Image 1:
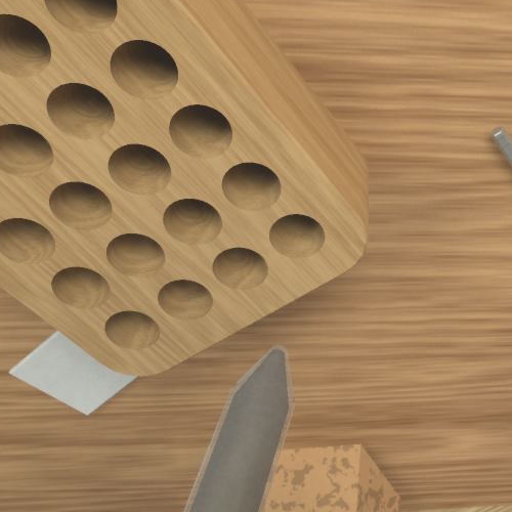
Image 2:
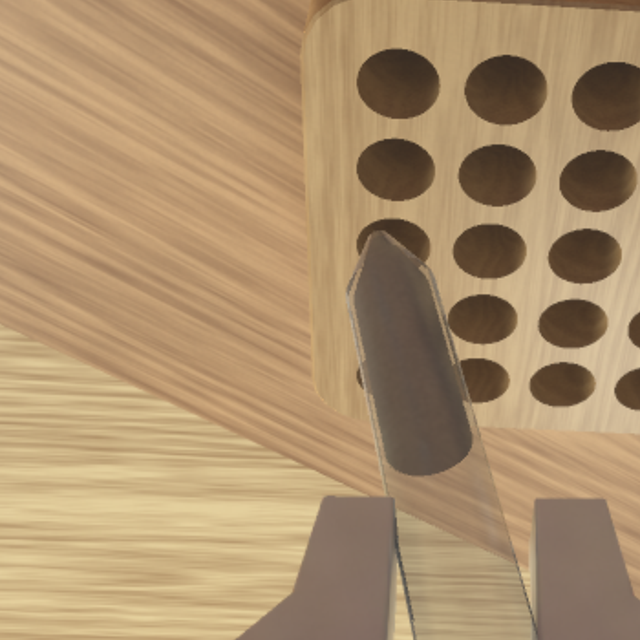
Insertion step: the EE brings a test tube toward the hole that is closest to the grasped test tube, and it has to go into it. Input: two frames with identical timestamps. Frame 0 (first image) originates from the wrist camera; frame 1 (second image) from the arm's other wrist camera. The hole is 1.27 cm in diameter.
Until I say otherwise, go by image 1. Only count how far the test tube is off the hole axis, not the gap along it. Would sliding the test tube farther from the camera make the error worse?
No

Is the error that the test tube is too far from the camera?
No

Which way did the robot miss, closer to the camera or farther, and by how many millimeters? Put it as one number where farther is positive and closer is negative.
-0.7 mm

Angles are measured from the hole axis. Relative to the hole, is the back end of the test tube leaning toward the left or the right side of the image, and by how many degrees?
Toward the left side, 8 degrees

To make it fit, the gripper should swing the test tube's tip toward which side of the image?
Left

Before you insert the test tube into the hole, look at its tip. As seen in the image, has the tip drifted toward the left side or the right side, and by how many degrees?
The right side, 8 degrees

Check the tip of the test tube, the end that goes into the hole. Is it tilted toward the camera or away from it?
Toward the camera

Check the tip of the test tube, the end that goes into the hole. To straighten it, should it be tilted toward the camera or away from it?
Away from it
